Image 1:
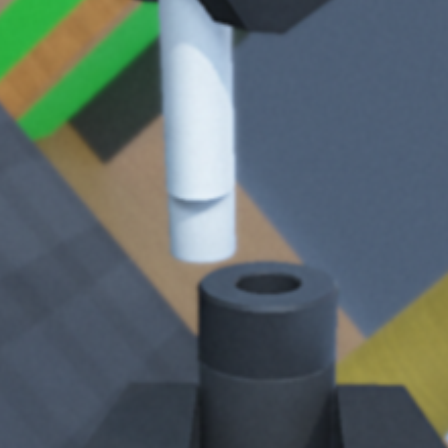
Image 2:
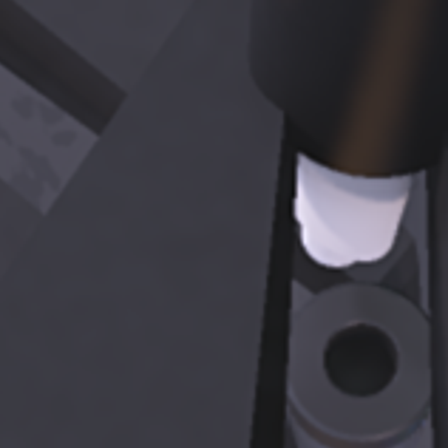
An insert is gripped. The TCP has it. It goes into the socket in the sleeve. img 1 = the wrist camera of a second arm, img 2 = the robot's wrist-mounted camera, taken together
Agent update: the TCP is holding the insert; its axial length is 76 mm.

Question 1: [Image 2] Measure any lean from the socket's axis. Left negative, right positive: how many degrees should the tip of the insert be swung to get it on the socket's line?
2.1°

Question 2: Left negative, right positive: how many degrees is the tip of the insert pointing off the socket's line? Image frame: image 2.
-2.1°

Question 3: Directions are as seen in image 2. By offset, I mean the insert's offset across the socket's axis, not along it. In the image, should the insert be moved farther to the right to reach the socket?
Yes

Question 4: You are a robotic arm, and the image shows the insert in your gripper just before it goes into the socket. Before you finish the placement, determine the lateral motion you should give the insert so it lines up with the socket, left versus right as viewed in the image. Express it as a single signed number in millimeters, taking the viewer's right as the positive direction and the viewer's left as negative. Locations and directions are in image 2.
+2.3 mm

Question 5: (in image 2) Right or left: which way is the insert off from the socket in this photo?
It's off to the left.

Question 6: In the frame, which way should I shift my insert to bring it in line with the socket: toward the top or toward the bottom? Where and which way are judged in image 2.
bottom

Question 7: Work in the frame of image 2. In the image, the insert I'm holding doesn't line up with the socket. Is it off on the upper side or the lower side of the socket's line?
upper

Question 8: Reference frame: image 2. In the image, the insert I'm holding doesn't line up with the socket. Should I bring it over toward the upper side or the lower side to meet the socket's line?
lower
